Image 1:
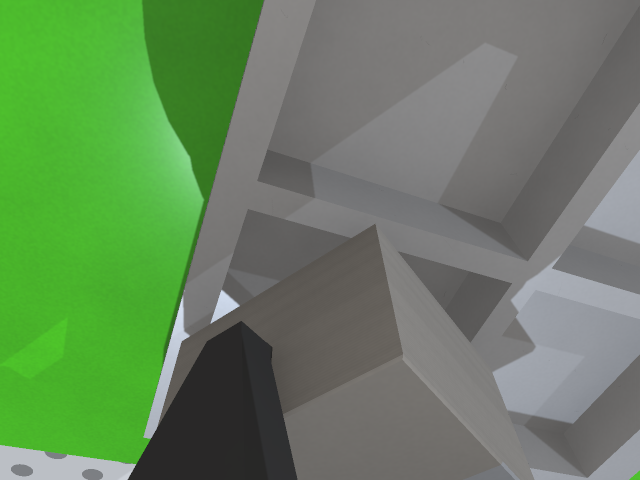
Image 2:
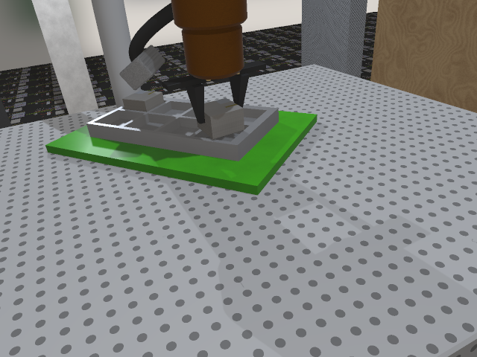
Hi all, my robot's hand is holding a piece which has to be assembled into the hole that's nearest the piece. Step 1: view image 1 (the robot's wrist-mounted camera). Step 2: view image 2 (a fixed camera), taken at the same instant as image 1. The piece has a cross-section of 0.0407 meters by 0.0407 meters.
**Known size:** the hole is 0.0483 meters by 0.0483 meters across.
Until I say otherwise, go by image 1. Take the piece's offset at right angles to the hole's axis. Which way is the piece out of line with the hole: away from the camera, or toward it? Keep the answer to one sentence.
It is out of line toward the camera.
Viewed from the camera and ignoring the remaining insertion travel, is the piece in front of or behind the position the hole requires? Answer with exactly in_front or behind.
in_front
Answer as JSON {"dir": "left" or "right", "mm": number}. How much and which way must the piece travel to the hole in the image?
{"dir": "left", "mm": 0.7}
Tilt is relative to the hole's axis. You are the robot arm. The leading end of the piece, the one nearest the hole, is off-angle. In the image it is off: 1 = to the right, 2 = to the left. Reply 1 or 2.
1
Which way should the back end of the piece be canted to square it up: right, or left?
It should be canted right.
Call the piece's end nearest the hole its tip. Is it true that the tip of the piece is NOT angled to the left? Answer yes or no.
yes
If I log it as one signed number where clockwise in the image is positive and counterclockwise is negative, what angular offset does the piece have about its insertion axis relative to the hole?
34°
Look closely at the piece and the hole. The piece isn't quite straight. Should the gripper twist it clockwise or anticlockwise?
anticlockwise
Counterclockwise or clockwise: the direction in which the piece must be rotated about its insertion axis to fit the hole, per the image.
counterclockwise
